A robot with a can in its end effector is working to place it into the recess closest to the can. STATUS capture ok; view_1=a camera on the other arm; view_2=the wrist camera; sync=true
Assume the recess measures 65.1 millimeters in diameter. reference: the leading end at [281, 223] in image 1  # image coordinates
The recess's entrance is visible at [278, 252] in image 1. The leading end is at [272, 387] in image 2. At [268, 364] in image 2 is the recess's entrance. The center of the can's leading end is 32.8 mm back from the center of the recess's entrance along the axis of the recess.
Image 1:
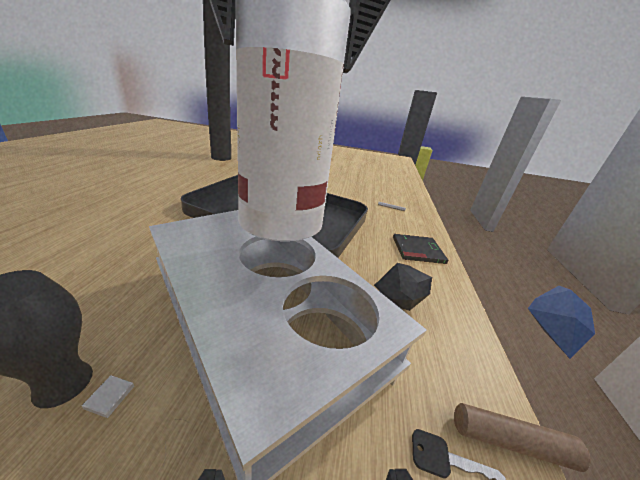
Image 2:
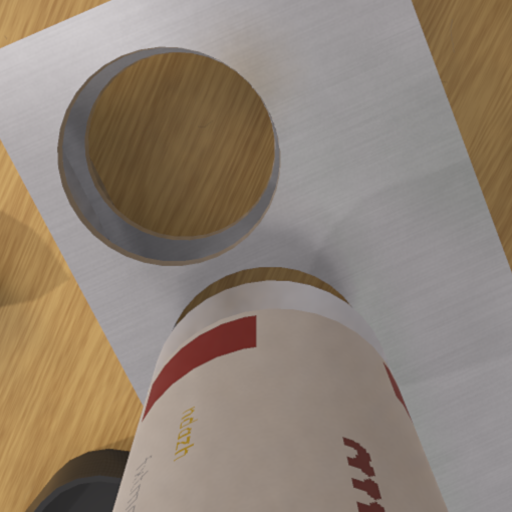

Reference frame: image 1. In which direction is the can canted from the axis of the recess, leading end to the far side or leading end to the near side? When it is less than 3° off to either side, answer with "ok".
Near side
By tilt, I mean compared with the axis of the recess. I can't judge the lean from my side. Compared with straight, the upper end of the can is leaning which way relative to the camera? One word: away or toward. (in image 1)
away
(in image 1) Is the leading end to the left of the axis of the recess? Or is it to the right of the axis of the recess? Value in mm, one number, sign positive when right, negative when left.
1.2
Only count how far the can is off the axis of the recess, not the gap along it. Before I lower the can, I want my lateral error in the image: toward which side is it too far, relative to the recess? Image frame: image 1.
The right.
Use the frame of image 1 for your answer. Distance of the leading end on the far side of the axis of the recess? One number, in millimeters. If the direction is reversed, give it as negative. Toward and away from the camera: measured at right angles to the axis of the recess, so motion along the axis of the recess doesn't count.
-7.7
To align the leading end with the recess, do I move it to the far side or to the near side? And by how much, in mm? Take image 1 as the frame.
7.7 mm to the far side
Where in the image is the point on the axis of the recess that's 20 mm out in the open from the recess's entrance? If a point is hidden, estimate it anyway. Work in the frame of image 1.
[279, 232]
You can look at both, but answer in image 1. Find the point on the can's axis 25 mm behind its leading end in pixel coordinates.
[282, 192]
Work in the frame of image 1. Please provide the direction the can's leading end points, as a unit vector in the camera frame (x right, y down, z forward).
[-0.10, 0.90, 0.43]
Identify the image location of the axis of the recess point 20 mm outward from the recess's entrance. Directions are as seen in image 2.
[271, 392]
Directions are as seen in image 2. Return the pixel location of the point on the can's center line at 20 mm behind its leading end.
[274, 429]
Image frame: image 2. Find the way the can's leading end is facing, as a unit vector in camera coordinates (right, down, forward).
[-0.08, -0.27, 0.96]
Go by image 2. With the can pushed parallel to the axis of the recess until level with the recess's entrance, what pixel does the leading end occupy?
[268, 342]
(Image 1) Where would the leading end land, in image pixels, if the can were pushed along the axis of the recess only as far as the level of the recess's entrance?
[279, 257]
